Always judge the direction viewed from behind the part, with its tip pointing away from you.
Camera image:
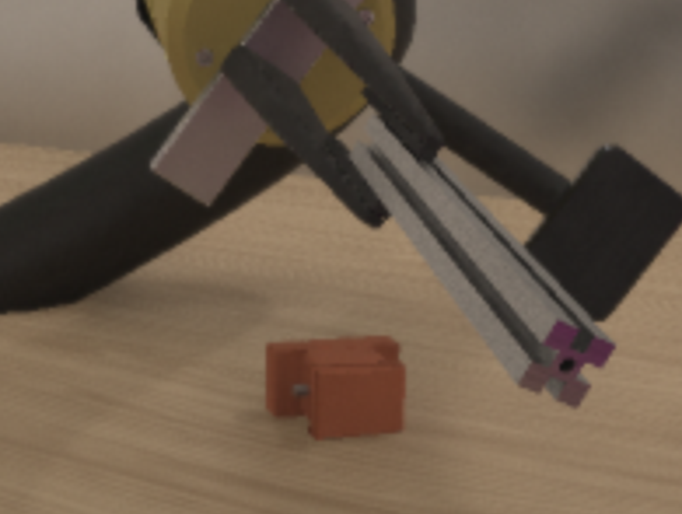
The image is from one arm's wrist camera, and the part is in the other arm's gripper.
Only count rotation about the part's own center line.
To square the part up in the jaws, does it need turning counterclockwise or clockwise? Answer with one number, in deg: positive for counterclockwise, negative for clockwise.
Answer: 9
